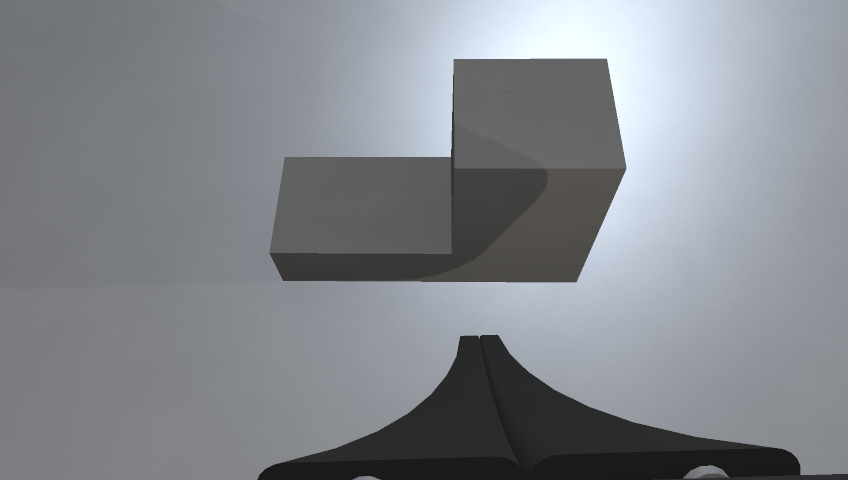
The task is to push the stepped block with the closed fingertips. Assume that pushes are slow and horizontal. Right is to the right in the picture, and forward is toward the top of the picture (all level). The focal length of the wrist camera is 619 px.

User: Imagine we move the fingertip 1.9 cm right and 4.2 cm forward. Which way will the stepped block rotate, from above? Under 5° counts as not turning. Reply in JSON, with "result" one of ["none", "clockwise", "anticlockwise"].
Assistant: {"result": "anticlockwise"}

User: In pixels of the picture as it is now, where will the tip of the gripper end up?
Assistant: [550, 185]

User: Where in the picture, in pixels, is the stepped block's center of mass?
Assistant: [472, 193]

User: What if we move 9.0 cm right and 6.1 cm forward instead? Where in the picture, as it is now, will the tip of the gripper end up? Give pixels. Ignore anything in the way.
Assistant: [820, 120]

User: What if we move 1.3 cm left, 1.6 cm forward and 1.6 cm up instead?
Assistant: [415, 248]
